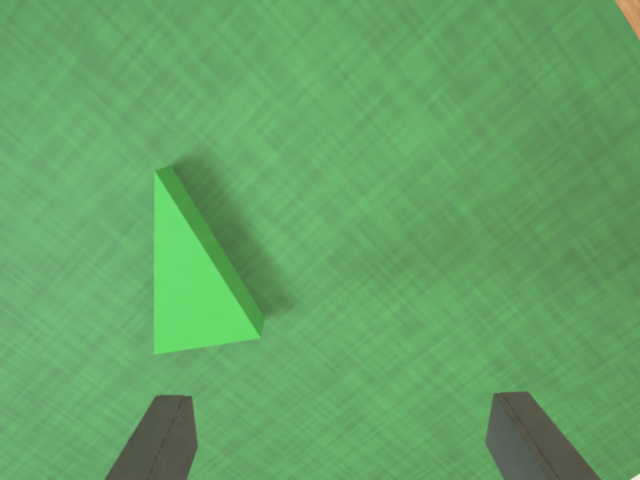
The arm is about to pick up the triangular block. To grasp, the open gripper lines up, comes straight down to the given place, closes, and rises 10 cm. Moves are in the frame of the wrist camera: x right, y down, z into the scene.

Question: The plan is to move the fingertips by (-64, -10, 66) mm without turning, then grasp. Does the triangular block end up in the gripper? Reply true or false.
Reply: true
